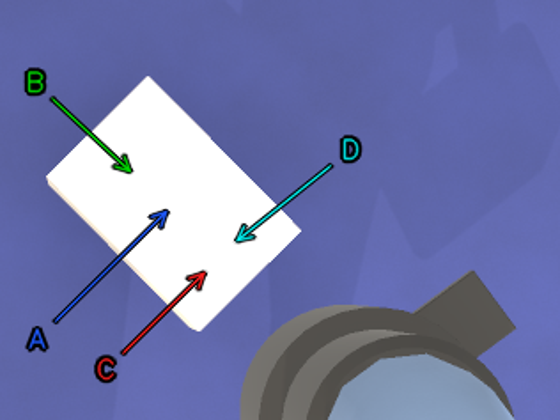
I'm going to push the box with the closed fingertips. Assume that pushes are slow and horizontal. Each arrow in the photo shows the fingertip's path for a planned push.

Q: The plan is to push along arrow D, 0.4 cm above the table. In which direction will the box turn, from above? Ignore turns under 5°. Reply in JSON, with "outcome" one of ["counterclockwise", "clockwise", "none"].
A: {"outcome": "clockwise"}
